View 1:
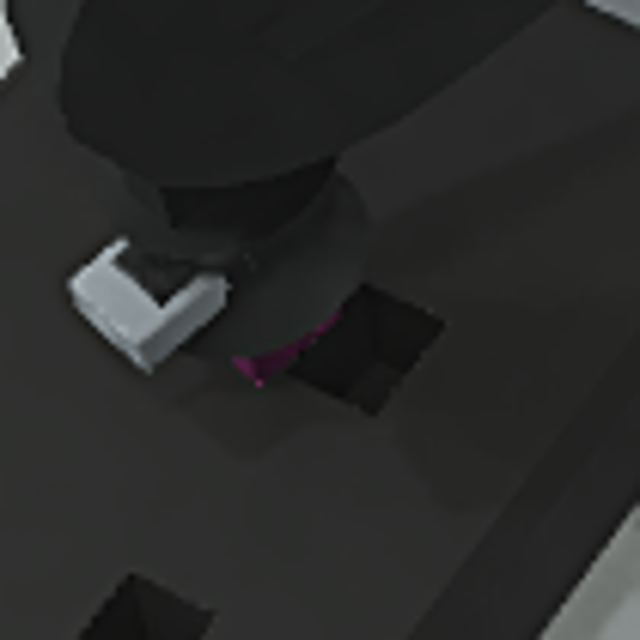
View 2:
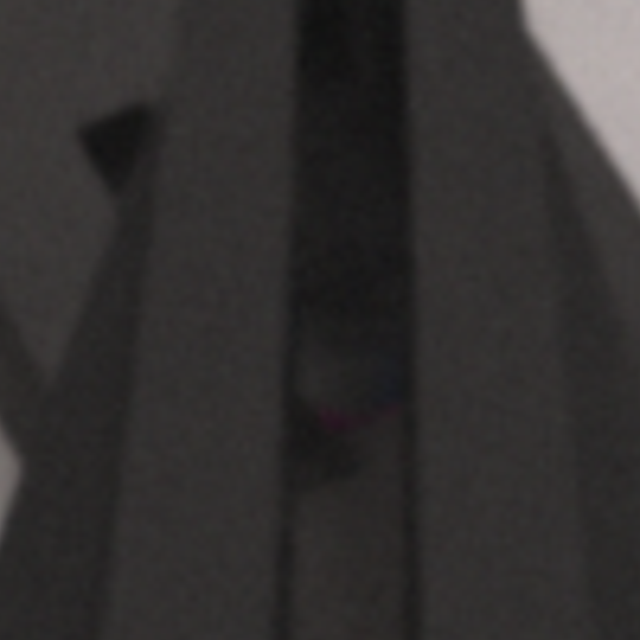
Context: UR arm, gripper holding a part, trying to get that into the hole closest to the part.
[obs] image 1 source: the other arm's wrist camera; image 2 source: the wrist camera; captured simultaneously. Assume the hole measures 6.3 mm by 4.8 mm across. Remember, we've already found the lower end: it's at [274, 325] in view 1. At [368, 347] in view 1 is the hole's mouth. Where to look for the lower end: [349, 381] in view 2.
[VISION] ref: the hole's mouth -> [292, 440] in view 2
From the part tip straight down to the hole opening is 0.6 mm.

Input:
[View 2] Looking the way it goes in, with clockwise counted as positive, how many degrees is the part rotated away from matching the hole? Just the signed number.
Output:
+15
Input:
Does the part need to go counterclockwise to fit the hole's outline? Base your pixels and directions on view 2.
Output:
Yes
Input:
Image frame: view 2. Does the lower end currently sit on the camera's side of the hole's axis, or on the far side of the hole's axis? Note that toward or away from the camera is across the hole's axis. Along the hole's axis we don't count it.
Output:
Far side
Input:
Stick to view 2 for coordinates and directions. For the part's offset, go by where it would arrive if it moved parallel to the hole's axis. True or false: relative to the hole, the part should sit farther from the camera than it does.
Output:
False
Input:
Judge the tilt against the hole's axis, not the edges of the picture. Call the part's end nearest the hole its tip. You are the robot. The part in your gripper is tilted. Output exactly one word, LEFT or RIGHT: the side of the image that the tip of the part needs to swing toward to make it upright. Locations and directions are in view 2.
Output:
LEFT
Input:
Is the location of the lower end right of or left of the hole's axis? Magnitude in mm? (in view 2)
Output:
2 mm right
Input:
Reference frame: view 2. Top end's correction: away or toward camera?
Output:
toward
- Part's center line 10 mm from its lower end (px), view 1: [242, 221]
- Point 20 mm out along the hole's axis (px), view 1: [326, 82]
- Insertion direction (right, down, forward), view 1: [0.00, 0.53, 0.85]
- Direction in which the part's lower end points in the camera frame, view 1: [0.03, 0.41, 0.91]
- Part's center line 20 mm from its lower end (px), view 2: [350, 182]
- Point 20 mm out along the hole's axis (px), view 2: [326, 276]
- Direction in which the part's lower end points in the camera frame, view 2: [-0.01, 0.67, 0.74]
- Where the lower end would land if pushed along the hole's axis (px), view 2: [348, 385]
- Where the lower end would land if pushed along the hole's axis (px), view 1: [276, 332]
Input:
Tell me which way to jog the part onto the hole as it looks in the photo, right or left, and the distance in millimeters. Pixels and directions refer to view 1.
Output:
Right, 4 millimeters
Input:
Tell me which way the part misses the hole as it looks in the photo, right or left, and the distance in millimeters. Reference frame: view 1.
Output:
Left, 4 millimeters
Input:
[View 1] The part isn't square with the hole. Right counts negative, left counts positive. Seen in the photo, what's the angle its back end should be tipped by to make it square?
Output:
-3°
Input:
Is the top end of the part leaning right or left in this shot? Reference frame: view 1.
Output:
Left.
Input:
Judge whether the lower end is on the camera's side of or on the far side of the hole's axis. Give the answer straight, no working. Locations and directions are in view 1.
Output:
Far side
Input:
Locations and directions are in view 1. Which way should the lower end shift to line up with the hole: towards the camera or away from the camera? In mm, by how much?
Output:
2 mm towards
